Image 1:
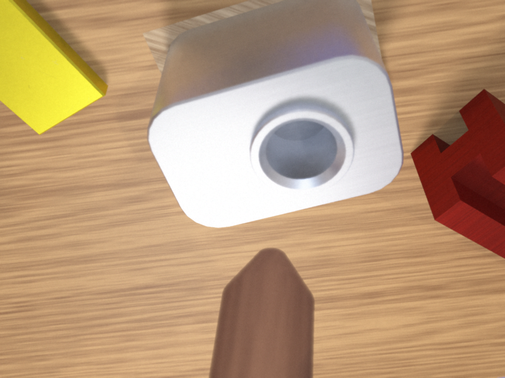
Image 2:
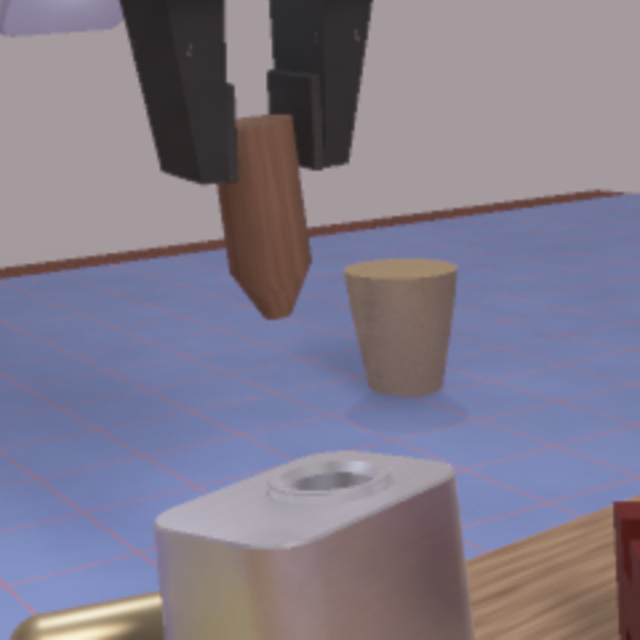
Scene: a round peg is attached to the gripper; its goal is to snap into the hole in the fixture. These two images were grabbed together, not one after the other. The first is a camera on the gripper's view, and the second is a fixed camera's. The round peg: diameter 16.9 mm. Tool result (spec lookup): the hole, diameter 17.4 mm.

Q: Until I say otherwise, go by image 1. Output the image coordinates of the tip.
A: x=271, y=257
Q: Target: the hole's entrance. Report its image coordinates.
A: x=302, y=155
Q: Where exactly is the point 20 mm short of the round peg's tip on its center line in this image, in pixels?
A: x=263, y=349
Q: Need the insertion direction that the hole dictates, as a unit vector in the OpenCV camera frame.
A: [-0.01, -0.63, 0.78]
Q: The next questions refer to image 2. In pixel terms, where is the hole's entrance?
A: x=329, y=475
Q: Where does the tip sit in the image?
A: x=277, y=315
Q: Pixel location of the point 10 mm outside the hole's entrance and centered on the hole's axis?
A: x=323, y=425
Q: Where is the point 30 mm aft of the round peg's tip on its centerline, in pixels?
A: x=256, y=169
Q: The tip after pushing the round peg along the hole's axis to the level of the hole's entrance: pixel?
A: x=296, y=484
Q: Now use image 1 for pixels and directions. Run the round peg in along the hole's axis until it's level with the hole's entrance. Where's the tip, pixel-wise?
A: x=267, y=157
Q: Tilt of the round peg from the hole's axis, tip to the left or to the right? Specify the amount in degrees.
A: right, 6 degrees
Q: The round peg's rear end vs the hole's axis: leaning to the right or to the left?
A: left
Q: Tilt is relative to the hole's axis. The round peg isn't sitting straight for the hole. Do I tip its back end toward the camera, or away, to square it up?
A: Toward
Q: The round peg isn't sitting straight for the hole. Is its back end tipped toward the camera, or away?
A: Away
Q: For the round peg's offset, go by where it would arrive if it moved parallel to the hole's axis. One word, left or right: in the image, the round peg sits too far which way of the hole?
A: left
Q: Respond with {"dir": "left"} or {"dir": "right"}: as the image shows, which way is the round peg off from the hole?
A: {"dir": "left"}
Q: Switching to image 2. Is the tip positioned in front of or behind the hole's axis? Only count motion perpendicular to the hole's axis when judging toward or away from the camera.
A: in front
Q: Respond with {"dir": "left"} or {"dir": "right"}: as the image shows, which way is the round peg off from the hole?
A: {"dir": "left"}
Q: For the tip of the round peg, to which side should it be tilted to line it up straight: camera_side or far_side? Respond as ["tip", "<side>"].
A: ["tip", "camera_side"]
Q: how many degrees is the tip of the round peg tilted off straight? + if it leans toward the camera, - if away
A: -8°
